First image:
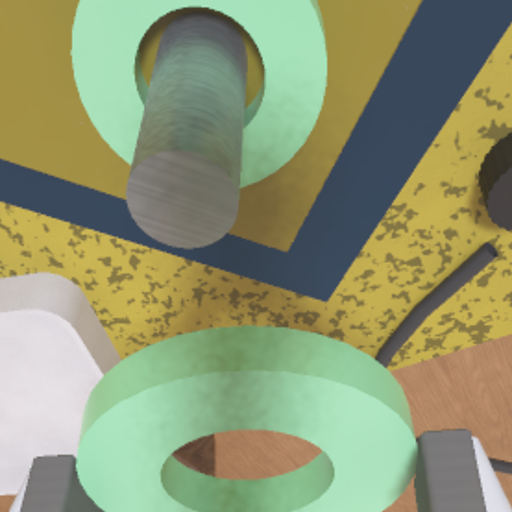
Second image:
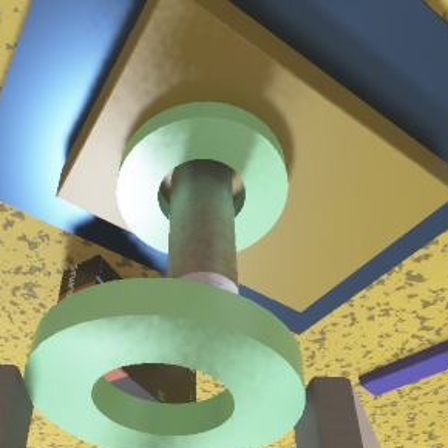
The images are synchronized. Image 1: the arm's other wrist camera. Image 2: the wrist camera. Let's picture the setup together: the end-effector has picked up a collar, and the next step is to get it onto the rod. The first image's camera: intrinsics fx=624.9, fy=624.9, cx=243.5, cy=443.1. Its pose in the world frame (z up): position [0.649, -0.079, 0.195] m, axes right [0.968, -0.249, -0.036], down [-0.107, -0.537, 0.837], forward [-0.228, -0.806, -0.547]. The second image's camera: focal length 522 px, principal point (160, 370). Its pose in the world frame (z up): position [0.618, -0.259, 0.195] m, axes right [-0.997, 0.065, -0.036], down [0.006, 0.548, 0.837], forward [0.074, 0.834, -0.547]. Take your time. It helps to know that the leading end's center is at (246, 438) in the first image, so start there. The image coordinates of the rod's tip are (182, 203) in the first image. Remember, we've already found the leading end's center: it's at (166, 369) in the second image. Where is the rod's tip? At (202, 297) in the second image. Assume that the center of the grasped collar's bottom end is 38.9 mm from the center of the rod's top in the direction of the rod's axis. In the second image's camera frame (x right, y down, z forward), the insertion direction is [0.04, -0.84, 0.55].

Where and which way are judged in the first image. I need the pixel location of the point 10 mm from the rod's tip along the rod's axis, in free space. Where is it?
(177, 238)

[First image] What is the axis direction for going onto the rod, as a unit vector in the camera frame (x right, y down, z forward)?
[0.04, -0.84, 0.55]

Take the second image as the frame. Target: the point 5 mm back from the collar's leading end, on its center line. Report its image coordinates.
(163, 389)

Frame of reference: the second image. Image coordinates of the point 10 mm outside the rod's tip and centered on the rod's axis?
(202, 325)

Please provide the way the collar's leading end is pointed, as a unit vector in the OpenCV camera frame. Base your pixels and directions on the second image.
[0.09, -0.83, 0.55]

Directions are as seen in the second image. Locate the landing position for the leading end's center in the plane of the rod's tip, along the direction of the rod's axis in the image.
(170, 240)

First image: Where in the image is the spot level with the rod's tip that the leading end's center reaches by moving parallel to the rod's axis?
(252, 283)

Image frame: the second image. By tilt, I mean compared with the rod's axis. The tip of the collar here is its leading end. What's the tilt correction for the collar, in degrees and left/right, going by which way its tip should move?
3.2° left

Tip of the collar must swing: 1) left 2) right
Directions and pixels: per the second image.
1

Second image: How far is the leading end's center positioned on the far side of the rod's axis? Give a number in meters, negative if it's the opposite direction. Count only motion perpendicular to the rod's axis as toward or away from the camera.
-0.0215

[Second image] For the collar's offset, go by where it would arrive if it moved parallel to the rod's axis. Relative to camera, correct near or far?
Far
